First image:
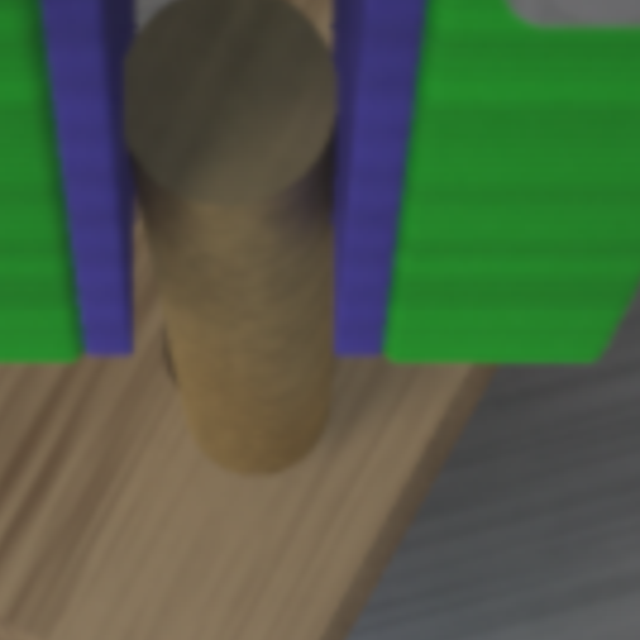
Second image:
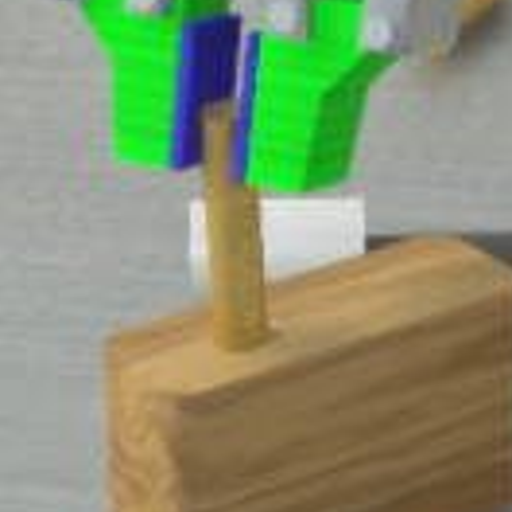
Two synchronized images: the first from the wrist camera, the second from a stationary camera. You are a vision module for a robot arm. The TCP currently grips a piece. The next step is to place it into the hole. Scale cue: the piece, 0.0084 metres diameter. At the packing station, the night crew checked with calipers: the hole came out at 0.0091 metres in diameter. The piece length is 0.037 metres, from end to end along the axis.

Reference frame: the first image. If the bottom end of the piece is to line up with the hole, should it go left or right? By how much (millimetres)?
0 mm
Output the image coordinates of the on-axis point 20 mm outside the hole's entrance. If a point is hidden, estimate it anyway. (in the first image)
[255, 197]
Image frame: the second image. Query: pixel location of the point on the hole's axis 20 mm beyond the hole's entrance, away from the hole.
[246, 212]
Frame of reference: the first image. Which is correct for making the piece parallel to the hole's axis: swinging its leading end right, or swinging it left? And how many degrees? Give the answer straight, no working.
2 degrees left
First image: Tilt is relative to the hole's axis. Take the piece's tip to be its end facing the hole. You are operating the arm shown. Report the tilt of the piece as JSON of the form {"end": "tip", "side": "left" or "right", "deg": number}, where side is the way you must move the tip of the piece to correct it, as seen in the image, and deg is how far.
{"end": "tip", "side": "left", "deg": 2}
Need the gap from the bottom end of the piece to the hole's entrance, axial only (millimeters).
0
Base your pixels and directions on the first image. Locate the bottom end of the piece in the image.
[257, 402]
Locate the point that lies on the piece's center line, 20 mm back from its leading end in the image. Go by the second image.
[233, 218]
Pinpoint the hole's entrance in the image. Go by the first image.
[251, 338]
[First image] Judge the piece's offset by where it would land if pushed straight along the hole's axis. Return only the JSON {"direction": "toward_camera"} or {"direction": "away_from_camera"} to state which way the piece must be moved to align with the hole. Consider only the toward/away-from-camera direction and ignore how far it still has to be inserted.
{"direction": "away_from_camera"}
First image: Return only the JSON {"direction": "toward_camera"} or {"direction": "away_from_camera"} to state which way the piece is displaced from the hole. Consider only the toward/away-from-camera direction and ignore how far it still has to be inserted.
{"direction": "toward_camera"}
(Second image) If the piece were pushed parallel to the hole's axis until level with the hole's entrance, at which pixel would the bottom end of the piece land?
[240, 343]
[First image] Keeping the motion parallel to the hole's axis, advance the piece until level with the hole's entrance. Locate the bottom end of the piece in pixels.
[257, 404]
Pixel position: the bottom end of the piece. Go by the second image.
[240, 341]
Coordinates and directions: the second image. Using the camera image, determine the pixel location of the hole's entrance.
[249, 332]
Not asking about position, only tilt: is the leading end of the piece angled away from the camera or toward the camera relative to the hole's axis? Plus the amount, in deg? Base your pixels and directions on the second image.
2 degrees toward
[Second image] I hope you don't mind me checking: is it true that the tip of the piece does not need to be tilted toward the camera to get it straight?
Yes
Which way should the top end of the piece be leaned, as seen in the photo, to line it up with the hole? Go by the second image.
Right
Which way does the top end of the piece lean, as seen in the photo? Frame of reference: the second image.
Left
